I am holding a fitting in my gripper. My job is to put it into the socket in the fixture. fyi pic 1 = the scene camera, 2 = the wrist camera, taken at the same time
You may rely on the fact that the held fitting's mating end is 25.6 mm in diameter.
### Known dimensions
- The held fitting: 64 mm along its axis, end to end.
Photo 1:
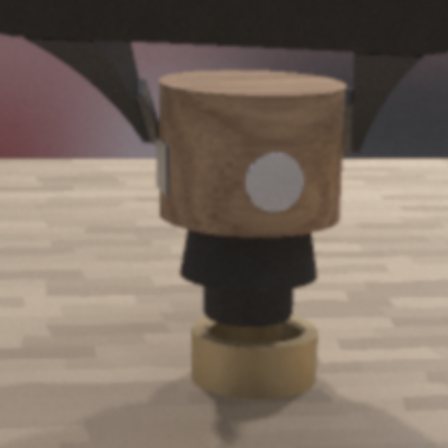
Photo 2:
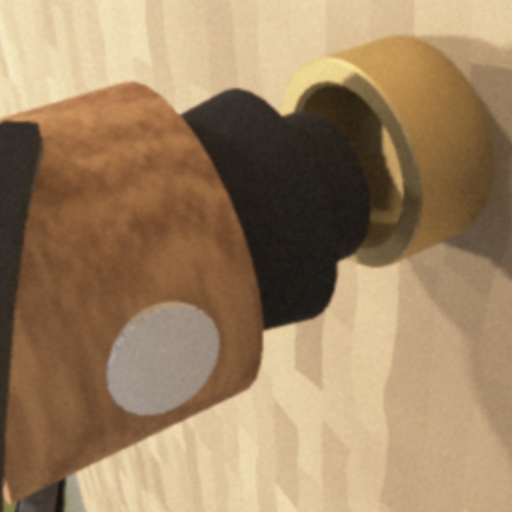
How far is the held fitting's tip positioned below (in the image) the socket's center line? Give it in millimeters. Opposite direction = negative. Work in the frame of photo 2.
+1.5
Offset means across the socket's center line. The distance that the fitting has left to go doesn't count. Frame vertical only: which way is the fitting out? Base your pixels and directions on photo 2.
Toward the bottom
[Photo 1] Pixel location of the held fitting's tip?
(247, 314)
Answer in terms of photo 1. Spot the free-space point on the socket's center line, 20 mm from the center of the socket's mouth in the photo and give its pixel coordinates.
(256, 259)
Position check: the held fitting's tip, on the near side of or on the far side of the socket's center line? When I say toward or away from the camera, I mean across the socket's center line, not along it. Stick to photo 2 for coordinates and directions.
Far side
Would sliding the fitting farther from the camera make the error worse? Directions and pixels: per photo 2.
Yes
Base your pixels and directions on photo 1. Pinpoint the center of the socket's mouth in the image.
(255, 328)
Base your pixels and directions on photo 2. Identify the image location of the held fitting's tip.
(321, 184)
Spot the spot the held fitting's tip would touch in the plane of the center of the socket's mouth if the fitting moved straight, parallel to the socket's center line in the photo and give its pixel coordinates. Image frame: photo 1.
(247, 328)
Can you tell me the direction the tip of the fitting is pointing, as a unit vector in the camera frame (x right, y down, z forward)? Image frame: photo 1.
[-0.04, 0.93, 0.38]
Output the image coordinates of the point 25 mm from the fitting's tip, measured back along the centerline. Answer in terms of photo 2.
(190, 235)
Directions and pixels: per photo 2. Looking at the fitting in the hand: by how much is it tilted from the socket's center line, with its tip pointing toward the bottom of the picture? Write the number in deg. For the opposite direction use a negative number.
0
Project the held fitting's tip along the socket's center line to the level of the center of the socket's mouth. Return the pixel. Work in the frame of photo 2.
(340, 177)
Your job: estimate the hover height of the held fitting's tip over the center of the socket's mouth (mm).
3.9
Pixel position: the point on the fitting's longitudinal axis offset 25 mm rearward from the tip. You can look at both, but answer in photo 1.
(249, 227)
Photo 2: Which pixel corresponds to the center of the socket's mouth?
(342, 166)
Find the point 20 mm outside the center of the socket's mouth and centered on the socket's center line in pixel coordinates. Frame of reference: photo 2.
(240, 206)
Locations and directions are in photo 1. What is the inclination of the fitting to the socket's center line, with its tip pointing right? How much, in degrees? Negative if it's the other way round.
0
